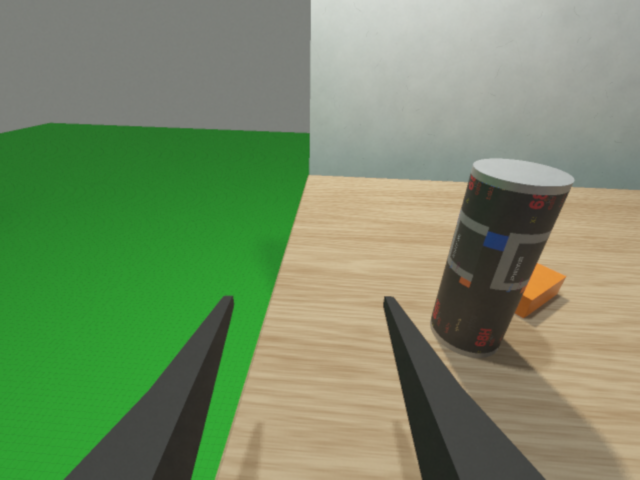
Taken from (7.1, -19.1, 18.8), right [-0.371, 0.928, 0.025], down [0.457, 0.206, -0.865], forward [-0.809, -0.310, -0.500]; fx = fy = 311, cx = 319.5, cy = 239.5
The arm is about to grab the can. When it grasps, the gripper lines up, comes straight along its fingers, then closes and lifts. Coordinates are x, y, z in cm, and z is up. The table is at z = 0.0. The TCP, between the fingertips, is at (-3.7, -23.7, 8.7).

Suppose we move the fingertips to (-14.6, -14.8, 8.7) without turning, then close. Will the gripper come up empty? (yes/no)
no

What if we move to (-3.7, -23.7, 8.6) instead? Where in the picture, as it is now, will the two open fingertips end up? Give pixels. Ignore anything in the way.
(234, 300) and (383, 301)

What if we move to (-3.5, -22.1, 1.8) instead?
(268, 402) and (394, 401)

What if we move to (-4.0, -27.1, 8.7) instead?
(183, 279) and (322, 279)

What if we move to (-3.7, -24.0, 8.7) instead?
(228, 297) and (377, 298)
